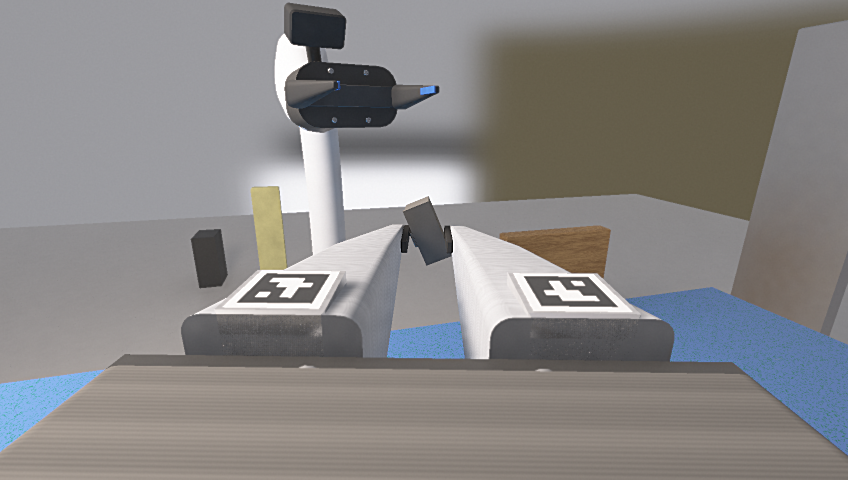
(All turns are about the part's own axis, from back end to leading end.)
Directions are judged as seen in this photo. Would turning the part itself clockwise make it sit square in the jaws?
Yes
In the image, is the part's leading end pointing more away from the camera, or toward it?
Away
